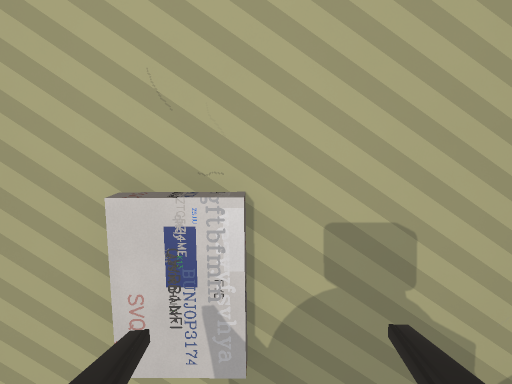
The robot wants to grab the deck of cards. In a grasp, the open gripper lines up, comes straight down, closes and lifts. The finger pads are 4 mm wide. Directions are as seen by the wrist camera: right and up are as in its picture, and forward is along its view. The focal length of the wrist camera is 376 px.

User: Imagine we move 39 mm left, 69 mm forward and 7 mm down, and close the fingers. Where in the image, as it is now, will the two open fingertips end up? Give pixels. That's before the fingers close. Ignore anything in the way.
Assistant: (109, 295) and (256, 291)

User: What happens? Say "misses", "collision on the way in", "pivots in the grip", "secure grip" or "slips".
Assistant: secure grip

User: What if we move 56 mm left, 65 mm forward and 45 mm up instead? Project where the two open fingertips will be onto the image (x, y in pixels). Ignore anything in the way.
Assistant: (71, 188) and (222, 184)
